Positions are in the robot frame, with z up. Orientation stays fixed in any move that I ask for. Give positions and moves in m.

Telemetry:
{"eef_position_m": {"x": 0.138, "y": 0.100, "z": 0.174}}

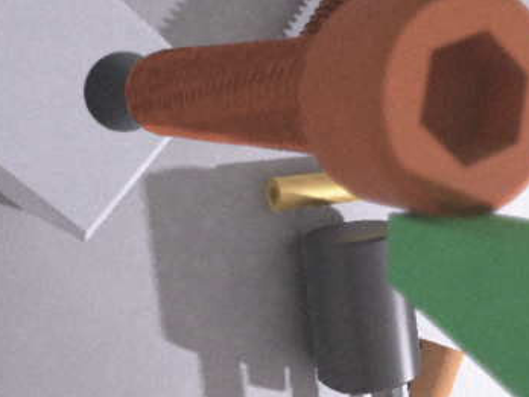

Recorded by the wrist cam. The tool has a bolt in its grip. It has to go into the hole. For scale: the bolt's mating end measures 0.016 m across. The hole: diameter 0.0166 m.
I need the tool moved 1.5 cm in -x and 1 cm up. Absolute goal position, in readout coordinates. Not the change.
{"x": 0.123, "y": 0.100, "z": 0.184}
